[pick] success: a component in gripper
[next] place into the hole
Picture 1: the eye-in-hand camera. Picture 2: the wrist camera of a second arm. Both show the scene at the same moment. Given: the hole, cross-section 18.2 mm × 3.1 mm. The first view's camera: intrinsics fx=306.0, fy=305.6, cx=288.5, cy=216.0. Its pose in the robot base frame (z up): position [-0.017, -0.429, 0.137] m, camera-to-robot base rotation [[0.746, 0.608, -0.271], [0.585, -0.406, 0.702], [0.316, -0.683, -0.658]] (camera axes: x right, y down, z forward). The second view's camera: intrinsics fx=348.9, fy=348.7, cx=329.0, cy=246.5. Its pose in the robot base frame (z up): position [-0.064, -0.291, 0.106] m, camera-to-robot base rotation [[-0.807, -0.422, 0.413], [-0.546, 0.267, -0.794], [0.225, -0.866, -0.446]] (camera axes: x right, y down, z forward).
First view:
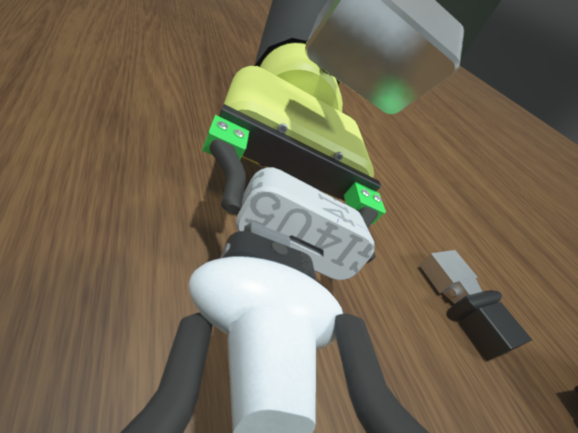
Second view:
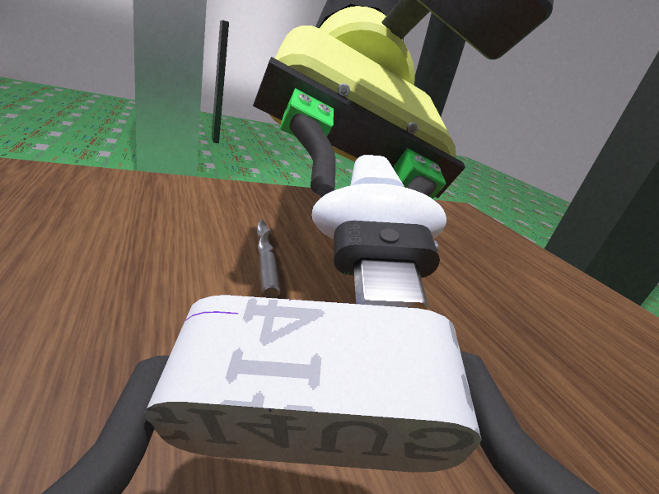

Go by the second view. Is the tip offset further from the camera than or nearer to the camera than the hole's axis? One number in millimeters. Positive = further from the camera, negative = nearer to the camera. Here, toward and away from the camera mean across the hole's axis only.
-2.1
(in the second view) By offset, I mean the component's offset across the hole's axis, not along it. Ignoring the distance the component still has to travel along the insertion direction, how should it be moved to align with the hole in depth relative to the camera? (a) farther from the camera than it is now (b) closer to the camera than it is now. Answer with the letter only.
a
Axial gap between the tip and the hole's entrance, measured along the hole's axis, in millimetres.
9.0 mm
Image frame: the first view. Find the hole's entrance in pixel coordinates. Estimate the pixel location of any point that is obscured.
[306, 245]
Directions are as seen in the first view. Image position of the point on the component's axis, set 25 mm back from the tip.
[270, 280]
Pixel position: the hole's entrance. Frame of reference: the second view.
[316, 340]
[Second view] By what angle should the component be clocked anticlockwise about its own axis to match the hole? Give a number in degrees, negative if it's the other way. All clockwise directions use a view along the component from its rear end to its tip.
-2
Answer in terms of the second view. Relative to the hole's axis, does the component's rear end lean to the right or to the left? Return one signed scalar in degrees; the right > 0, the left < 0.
-3
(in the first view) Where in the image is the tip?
[269, 231]
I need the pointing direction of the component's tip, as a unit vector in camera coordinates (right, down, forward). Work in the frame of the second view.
[0.00, 0.67, -0.74]
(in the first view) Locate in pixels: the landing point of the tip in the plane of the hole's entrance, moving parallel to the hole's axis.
[270, 219]
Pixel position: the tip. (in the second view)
[393, 304]
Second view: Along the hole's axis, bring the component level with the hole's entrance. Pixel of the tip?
[397, 337]
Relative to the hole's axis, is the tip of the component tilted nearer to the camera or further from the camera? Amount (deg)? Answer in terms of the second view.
0°
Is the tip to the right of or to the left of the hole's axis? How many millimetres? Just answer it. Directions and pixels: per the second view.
17.9 mm right
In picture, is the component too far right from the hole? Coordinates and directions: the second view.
Yes
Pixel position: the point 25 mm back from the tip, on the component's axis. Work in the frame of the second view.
[382, 236]
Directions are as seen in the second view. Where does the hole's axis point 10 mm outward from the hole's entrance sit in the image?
[319, 305]
